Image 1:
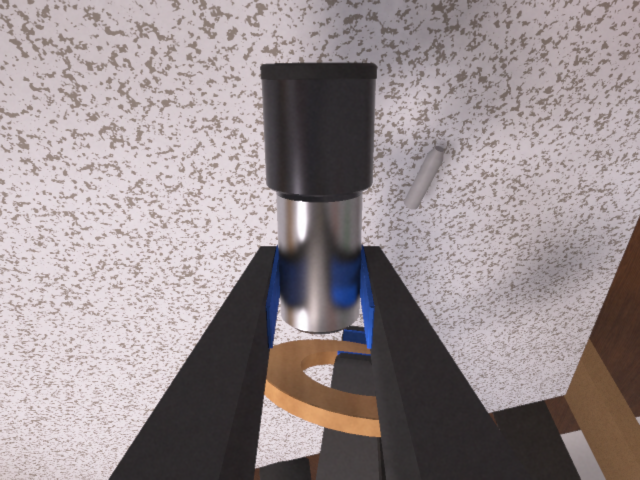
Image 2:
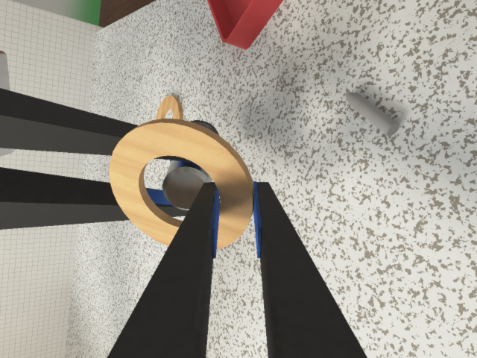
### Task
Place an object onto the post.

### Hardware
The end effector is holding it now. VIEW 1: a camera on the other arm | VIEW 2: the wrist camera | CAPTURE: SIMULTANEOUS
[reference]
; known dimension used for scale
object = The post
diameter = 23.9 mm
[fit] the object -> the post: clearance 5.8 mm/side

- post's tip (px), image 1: (320, 317)
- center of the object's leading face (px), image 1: (355, 371)
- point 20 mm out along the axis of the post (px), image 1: (320, 373)
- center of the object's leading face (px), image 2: (182, 188)
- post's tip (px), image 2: (186, 191)
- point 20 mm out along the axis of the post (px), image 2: (181, 212)
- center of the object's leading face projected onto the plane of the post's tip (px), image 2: (187, 169)
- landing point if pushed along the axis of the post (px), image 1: (357, 318)

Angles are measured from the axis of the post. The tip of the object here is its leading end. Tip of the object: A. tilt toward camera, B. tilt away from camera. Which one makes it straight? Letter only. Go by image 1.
A

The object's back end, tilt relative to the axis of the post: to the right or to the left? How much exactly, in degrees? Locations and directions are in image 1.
8° left

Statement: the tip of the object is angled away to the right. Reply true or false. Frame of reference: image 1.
true
